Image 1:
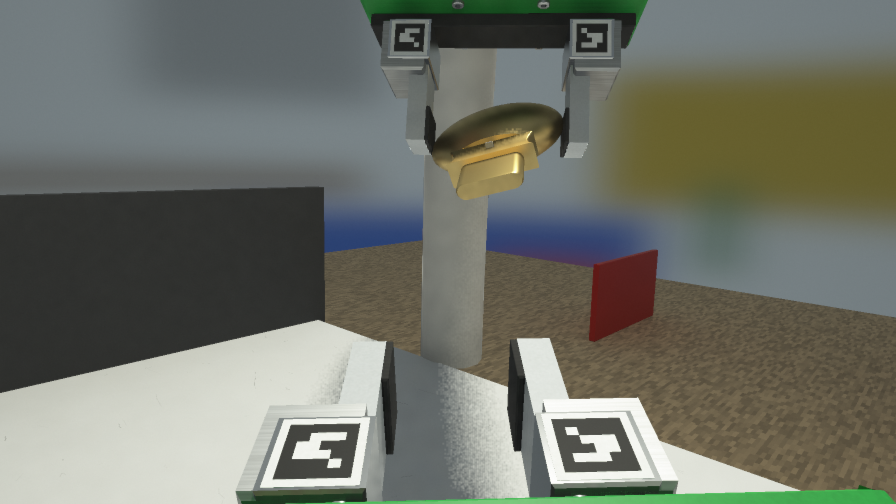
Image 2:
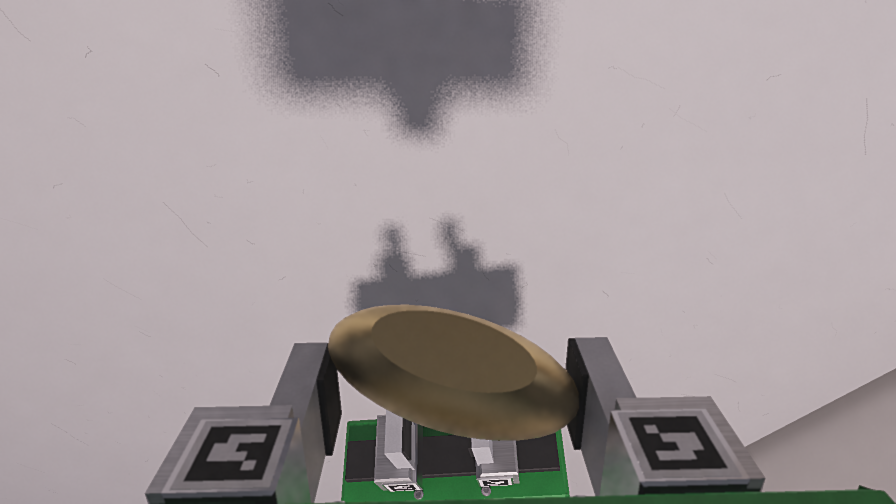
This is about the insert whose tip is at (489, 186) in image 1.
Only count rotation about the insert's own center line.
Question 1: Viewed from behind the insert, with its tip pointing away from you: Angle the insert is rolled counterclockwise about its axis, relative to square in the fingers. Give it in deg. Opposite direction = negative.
-17
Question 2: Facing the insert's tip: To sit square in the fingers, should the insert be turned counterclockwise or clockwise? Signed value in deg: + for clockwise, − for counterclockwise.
17
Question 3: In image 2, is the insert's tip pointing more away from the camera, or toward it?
away
